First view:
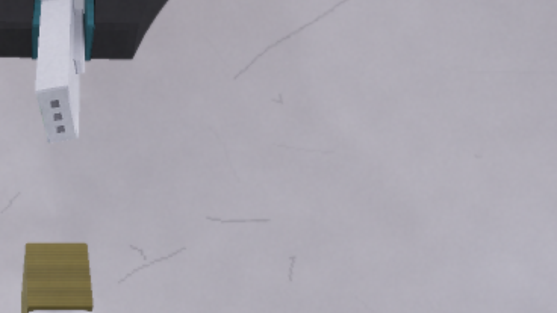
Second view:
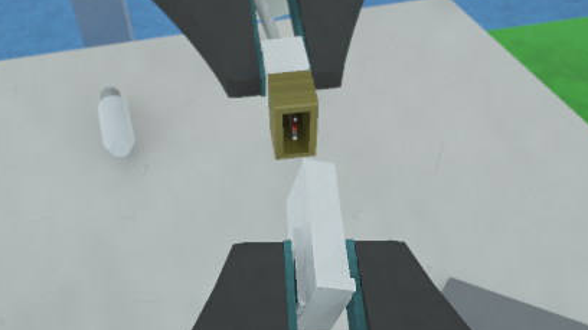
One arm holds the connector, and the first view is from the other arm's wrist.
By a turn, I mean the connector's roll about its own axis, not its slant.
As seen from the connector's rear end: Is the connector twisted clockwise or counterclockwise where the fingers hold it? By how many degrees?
clockwise, 13°
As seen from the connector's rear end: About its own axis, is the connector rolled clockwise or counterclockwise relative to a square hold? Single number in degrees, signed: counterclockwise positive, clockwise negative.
-13
